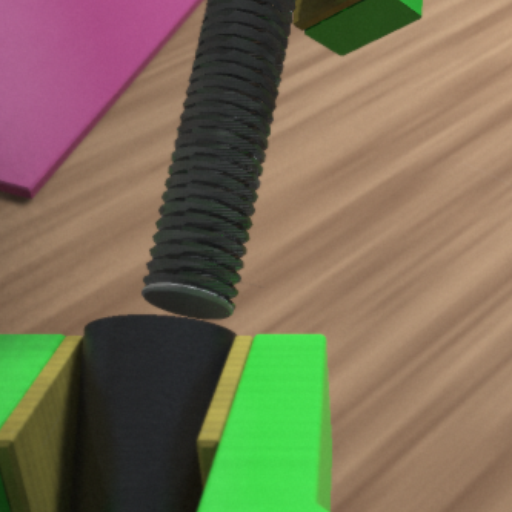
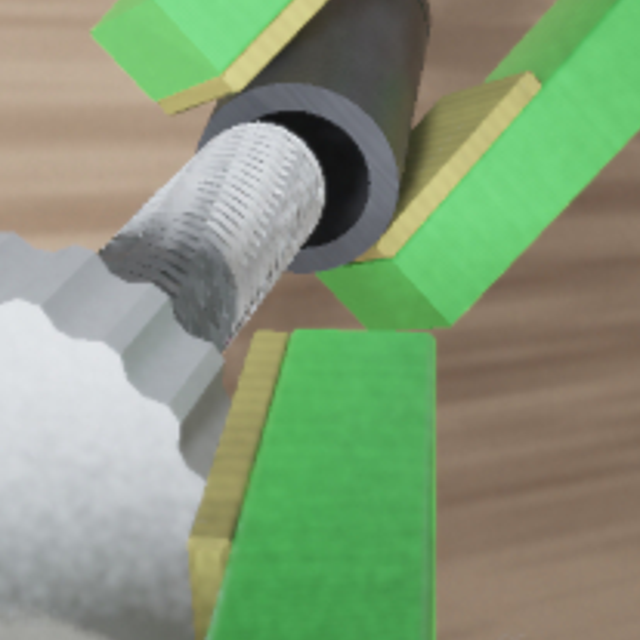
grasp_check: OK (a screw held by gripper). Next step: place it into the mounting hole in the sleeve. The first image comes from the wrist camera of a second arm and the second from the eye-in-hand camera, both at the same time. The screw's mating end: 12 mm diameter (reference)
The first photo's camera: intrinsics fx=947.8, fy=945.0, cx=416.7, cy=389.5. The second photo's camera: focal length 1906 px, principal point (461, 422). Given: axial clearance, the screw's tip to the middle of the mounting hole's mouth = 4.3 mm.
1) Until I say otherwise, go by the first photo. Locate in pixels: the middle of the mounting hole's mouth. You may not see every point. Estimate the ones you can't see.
(163, 336)
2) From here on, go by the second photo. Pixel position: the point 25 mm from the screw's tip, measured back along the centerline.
(180, 281)
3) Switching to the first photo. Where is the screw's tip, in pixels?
(187, 305)
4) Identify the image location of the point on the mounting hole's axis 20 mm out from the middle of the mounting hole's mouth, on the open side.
(172, 186)
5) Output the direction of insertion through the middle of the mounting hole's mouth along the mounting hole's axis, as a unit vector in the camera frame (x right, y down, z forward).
[0.00, 0.98, -0.21]
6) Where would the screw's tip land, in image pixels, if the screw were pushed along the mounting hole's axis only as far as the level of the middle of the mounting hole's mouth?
(185, 338)
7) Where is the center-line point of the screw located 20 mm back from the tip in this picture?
(217, 162)
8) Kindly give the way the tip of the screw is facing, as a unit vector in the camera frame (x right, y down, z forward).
[-0.15, 0.96, -0.23]
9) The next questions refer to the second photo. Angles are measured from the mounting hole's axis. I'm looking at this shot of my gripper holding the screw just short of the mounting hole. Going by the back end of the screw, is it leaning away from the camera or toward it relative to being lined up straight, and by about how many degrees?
Toward the camera, 3°
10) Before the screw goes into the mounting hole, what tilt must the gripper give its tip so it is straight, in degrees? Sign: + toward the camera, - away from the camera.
+3°
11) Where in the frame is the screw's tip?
(261, 185)
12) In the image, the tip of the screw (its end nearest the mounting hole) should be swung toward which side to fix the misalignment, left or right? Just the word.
left
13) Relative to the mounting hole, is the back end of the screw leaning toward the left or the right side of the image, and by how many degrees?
Toward the left side, 8 degrees
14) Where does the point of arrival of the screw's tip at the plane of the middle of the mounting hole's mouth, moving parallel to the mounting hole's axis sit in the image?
(268, 167)
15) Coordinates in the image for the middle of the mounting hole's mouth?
(295, 180)
